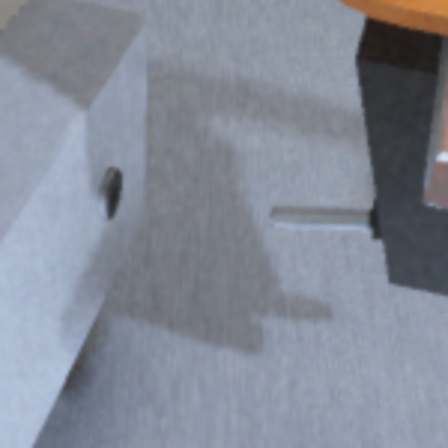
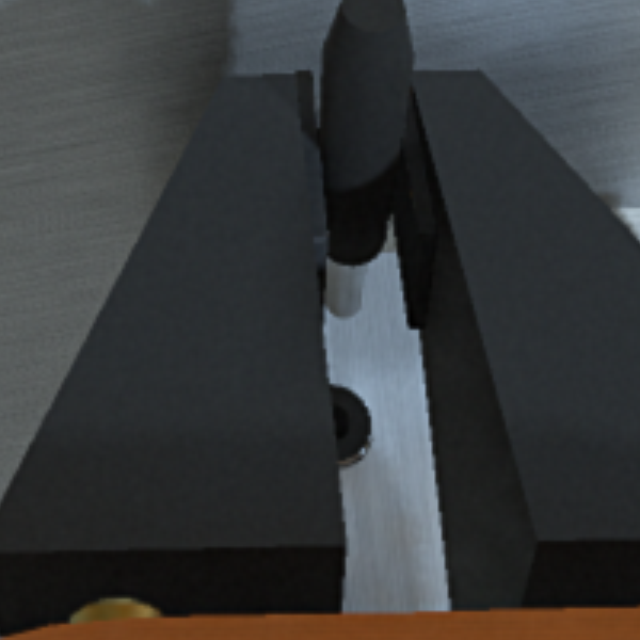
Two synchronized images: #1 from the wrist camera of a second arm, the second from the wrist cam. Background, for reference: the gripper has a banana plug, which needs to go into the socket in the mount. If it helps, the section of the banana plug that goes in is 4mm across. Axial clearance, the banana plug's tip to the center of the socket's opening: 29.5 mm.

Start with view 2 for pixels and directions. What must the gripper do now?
Swing the banana plug's rear end 12 degrees farther from the camera, pivoting on its tip. Shift the banana plug 0.29 cm farther from the camera. Then guide it straight in.
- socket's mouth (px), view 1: (114, 194)
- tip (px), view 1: (272, 216)
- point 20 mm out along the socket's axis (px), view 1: (219, 217)
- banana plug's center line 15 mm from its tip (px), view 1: (356, 218)
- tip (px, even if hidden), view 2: (342, 301)
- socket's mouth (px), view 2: (332, 422)
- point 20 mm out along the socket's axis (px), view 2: (338, 327)
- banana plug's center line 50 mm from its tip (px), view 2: (368, 53)
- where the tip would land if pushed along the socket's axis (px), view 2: (334, 446)
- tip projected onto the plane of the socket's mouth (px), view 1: (113, 181)
